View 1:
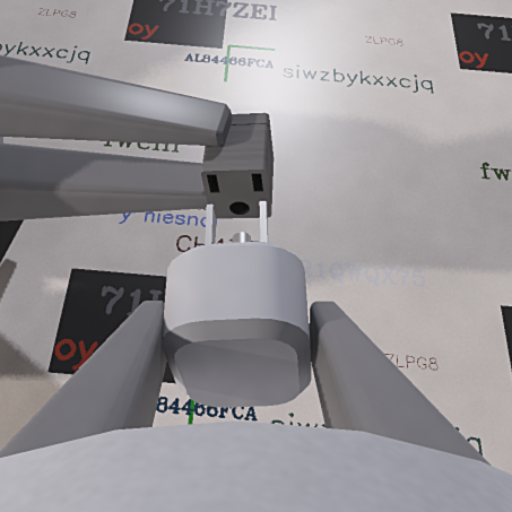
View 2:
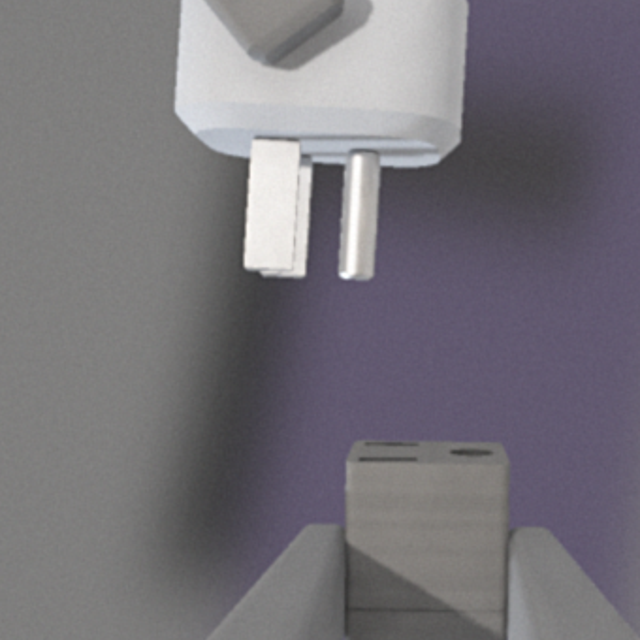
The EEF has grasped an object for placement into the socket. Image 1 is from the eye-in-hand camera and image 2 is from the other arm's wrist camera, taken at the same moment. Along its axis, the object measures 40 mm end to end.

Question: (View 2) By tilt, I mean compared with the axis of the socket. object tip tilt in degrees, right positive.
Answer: -3
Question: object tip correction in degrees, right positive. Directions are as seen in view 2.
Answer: 3
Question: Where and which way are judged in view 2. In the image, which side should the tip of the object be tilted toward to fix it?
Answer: Right
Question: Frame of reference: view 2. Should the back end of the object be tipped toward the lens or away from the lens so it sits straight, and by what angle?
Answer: Toward the lens, 3°
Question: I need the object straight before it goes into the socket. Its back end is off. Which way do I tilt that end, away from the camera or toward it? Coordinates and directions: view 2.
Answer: Toward the camera.
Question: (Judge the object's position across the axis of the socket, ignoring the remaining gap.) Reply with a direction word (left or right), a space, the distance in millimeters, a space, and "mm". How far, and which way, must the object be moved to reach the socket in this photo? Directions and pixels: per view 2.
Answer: right 15.9 mm
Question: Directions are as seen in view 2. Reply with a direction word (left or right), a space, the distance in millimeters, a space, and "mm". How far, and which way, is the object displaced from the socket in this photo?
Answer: left 15.9 mm
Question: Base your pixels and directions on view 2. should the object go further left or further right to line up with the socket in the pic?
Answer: further right
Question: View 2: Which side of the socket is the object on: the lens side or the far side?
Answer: the far side
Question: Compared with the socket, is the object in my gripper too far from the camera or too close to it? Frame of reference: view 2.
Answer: It's too far from the camera.
